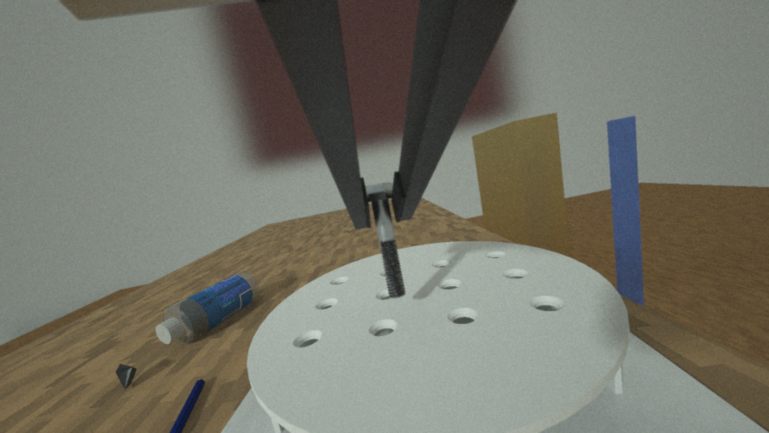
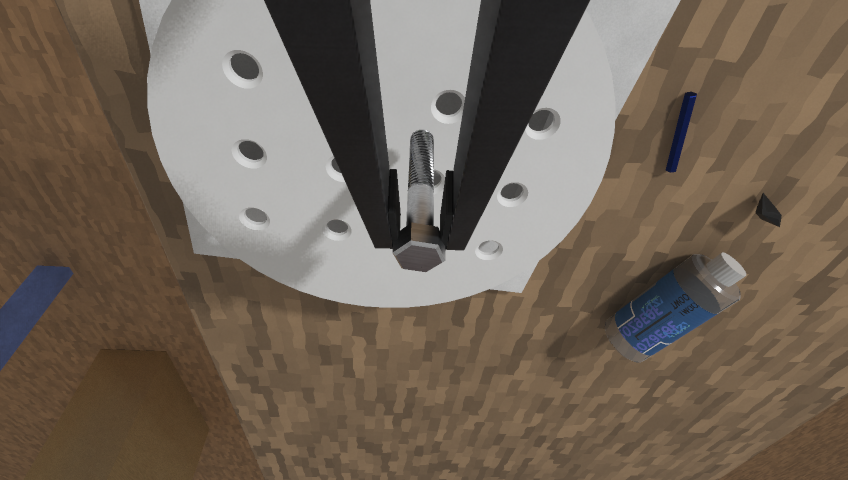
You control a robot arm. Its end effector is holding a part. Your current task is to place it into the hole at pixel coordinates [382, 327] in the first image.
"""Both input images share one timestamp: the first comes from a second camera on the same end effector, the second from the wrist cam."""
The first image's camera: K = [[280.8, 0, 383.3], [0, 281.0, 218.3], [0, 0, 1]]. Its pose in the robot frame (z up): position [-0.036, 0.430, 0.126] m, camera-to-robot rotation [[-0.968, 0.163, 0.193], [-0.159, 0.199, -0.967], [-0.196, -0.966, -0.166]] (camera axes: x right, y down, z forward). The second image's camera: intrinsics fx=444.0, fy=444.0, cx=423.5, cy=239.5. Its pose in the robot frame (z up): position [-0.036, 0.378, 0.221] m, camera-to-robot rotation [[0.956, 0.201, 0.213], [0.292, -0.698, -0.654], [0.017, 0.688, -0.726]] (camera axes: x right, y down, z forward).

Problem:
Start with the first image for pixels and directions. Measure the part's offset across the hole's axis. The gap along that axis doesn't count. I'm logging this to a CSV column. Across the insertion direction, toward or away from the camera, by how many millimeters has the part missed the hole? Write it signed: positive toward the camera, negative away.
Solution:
-8.7

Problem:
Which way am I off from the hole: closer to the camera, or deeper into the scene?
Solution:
Deeper into the scene.

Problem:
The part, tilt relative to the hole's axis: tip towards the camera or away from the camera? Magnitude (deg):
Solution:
8° towards

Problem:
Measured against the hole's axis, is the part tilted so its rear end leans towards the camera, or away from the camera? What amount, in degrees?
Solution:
8° away

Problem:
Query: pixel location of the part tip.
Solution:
[397, 295]

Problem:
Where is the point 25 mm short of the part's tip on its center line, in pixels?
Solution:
[389, 251]

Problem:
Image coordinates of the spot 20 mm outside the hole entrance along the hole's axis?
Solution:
[375, 292]

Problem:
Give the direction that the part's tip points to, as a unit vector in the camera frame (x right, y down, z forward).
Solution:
[0.18, 0.98, 0.03]

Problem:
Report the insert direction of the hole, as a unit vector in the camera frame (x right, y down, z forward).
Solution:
[0.20, 0.97, 0.17]

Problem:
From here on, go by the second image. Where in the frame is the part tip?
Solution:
[422, 138]

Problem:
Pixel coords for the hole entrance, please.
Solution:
[449, 107]

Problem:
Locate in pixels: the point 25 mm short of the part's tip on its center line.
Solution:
[421, 180]

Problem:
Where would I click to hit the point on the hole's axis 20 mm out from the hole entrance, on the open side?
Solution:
[452, 131]

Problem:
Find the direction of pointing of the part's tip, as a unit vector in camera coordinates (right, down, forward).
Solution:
[0.01, -0.78, 0.63]

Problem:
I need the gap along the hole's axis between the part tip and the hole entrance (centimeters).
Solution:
1.16

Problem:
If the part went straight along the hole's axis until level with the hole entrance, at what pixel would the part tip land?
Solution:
[421, 124]

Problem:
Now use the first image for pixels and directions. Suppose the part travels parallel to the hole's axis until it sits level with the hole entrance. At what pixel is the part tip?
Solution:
[401, 314]

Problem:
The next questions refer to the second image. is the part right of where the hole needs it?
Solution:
no
